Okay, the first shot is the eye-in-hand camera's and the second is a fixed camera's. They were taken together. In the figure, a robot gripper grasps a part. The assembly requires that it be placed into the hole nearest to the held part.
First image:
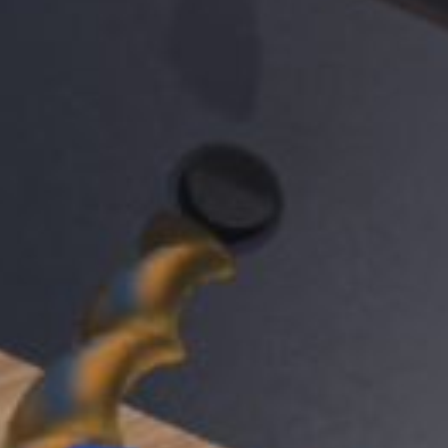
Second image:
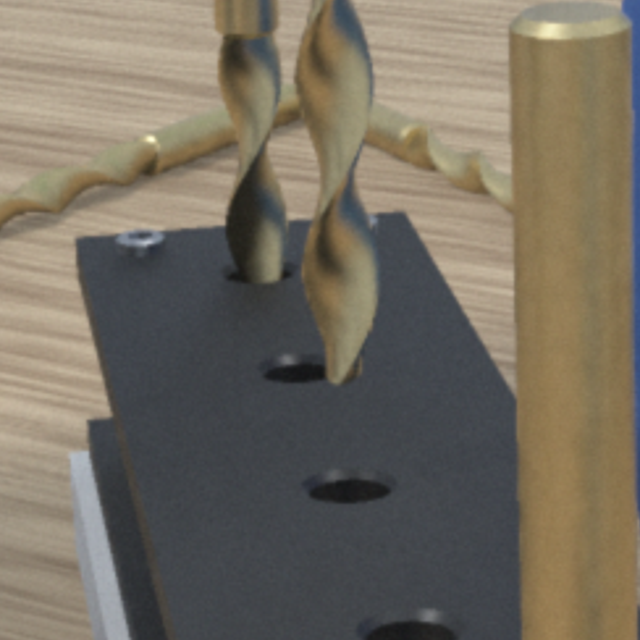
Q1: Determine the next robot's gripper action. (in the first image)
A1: It's lined up and straight, so push it straight in.
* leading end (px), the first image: (192, 244)
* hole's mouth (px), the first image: (224, 200)
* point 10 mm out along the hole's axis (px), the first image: (190, 252)
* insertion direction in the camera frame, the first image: [0.06, -0.38, 0.92]
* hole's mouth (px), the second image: (349, 485)
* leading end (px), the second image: (344, 371)
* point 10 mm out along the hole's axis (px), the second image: (344, 353)
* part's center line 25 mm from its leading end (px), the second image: (332, 27)
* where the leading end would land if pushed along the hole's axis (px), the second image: (348, 485)
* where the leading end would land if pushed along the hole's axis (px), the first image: (221, 199)

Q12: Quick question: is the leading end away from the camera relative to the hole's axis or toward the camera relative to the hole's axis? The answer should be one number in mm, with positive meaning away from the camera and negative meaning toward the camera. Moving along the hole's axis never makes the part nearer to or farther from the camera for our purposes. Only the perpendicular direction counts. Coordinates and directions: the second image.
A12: 0

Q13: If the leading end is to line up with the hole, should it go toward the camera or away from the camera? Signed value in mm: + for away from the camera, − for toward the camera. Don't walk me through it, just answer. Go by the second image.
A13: 0

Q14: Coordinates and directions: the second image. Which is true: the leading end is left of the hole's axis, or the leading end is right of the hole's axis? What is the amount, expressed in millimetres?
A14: 0 mm
